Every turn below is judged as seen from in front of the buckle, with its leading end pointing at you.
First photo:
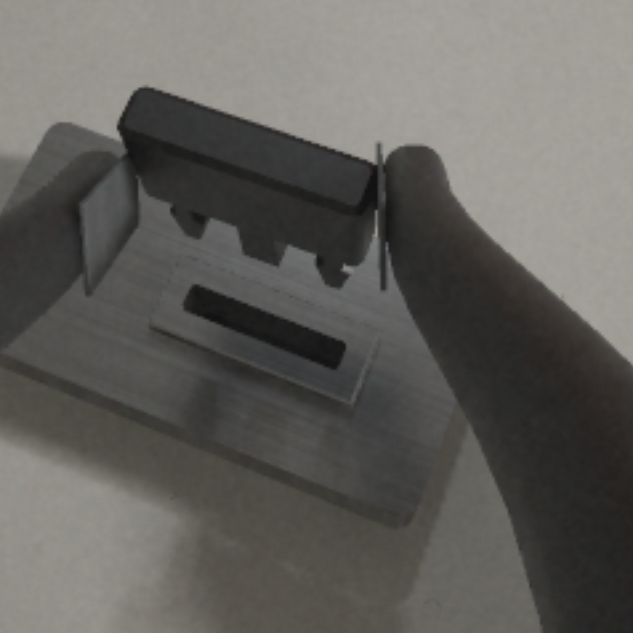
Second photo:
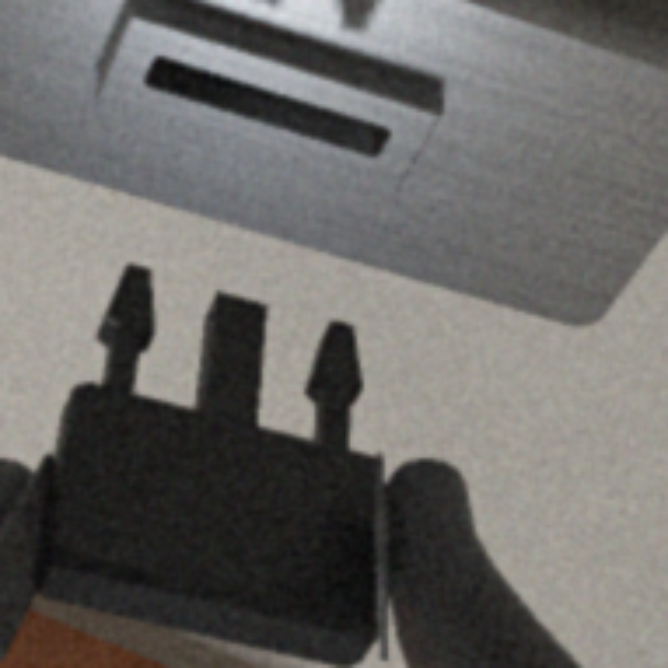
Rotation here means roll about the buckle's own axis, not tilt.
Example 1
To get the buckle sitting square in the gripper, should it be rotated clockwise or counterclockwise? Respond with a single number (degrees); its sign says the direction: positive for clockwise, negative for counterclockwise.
21
